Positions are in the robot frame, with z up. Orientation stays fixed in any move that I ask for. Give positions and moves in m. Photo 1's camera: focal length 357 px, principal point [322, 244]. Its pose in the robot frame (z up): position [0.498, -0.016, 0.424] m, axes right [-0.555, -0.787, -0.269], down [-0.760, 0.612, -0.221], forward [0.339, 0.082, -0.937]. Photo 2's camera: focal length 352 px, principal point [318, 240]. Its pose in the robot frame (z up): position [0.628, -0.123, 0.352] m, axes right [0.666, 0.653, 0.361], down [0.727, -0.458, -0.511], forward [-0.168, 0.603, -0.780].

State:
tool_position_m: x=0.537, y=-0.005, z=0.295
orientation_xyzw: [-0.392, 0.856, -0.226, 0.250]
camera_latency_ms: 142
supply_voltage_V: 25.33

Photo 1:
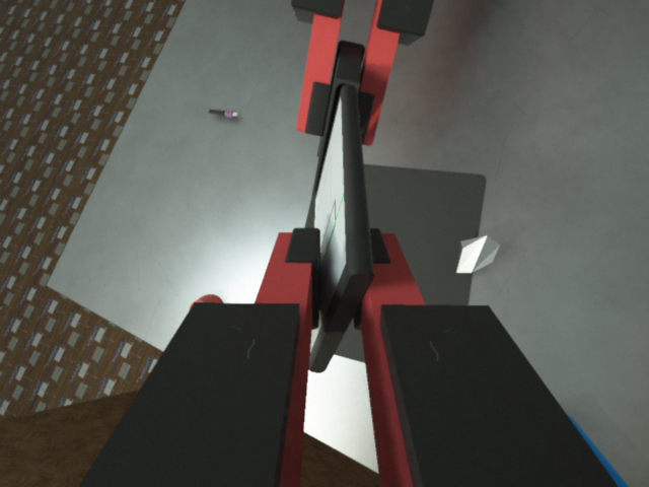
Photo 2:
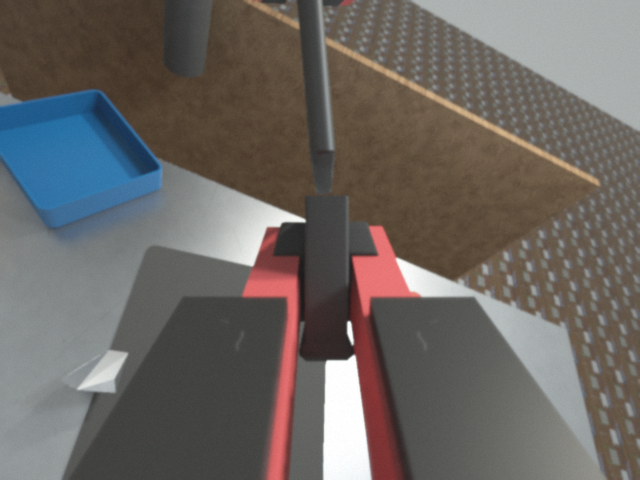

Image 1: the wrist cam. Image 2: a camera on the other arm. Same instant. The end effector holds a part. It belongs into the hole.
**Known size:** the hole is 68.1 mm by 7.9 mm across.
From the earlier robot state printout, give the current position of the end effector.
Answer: x=0.537, y=-0.005, z=0.295
